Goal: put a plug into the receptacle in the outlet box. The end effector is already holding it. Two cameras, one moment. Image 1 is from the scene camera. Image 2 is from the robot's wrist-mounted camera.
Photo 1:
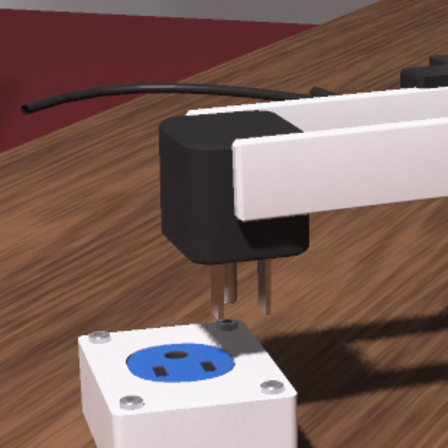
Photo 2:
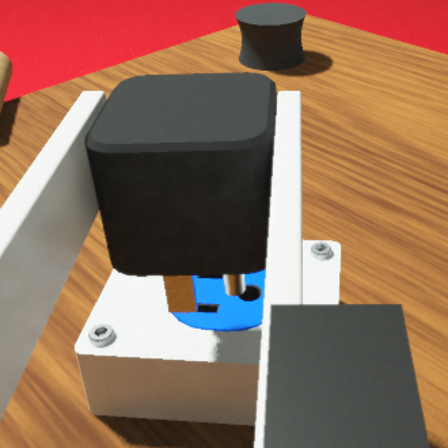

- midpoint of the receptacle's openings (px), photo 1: (180, 362)
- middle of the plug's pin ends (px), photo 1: (235, 308)
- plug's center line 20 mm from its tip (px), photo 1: (234, 234)
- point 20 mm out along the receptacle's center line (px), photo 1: (177, 289)
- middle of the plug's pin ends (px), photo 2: (209, 291)
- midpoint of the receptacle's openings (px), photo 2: (227, 291)
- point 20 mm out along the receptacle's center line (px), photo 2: (222, 229)
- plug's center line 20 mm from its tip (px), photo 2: (201, 221)
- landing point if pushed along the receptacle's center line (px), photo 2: (214, 333)
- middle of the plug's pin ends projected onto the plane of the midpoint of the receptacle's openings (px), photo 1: (236, 356)
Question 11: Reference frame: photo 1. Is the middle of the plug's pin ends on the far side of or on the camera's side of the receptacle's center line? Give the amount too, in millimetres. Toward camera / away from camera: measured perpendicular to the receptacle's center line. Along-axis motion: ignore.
2.5 mm to the far side
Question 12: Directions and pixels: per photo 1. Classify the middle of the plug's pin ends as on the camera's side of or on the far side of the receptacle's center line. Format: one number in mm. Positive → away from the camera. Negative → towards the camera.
2.5
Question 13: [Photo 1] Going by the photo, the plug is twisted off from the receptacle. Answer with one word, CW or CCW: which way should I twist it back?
CW
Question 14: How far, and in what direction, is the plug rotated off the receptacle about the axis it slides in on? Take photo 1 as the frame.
4.9 degrees counterclockwise
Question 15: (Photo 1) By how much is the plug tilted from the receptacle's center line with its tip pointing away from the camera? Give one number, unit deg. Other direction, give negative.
0.8
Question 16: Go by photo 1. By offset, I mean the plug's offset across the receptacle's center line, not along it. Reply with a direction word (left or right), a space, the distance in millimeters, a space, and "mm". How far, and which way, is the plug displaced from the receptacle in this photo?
right 14.7 mm
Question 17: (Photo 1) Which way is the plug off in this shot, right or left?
It's off to the right.
